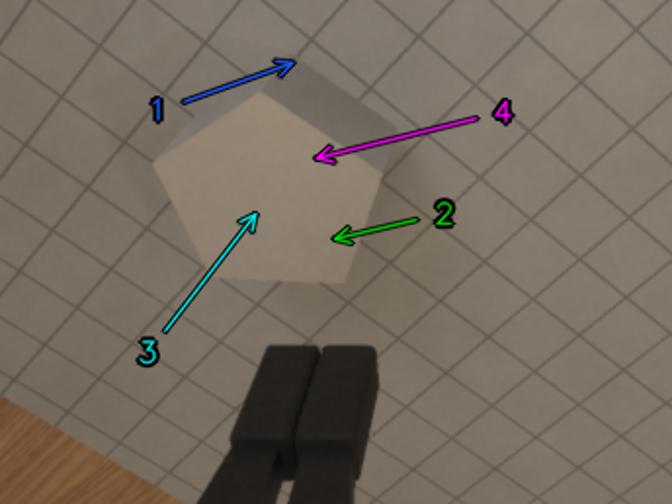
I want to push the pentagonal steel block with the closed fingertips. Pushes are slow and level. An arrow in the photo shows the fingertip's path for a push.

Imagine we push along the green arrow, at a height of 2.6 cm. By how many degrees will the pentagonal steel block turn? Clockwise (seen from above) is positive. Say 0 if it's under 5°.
19
